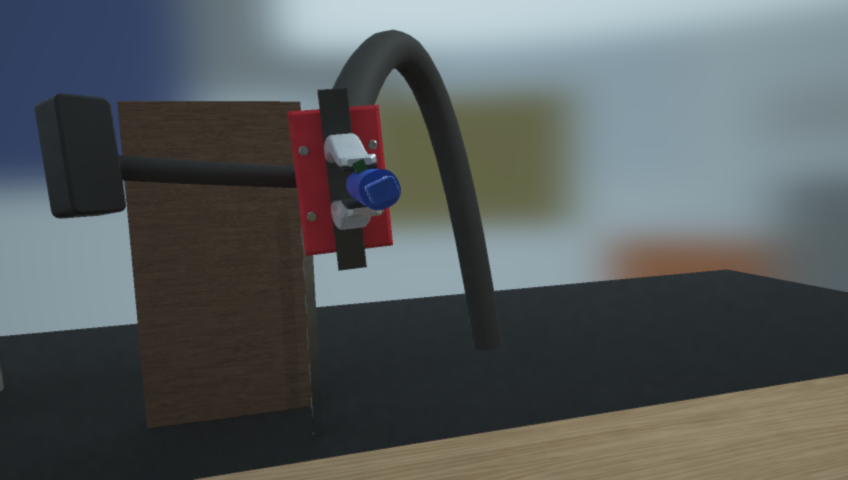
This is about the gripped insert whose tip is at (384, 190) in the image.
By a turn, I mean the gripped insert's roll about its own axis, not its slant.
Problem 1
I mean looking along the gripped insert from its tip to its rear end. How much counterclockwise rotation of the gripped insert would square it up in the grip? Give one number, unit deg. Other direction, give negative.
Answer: -19.3
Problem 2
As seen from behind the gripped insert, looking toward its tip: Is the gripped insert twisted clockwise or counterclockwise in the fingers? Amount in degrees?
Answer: Clockwise, 19.3 degrees
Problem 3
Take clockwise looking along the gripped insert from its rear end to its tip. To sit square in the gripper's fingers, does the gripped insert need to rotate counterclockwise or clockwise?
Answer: Counterclockwise
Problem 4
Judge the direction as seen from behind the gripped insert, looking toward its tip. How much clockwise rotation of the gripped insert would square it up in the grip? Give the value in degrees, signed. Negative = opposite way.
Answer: -19.3
